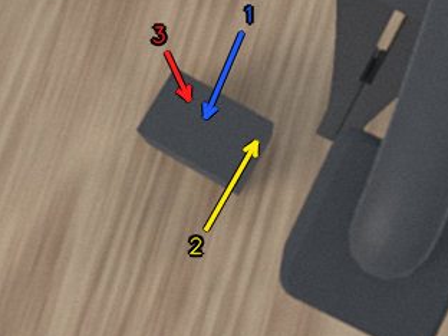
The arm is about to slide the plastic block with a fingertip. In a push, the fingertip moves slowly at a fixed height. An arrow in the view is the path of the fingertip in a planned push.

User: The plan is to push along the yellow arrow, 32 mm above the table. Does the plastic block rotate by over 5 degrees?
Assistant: Yes
